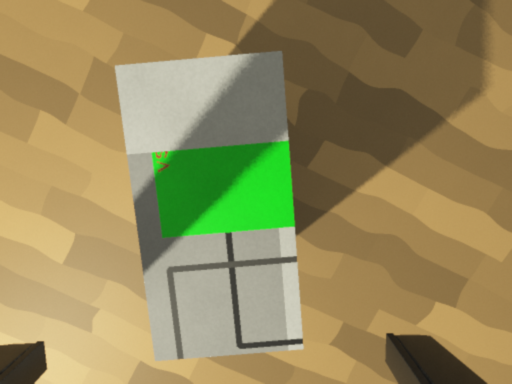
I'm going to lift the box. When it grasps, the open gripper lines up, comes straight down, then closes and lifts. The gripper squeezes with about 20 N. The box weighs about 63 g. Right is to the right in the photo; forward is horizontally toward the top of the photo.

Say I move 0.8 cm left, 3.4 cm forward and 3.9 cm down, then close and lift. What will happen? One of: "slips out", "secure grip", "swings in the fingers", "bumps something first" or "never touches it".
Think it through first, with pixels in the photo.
Open fingertips: (81, 188) and (320, 182)
Their height above the table: 5.8 cm
Way in: clear.
The fingers overlap it by 2.9 cm from their tips.
Width at the pads: 3.9 cm
Once gripped, the pads press on it head-on.
Weight: about 63 g
Center of mass: (227, 191), 0.4 cm horizontally from the middle of where it's gripped
The pads can hold that.
Answer: secure grip

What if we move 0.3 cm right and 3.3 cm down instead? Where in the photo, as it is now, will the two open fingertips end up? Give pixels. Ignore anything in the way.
(115, 293) and (357, 288)

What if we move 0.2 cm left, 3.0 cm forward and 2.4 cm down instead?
(82, 206) and (354, 200)
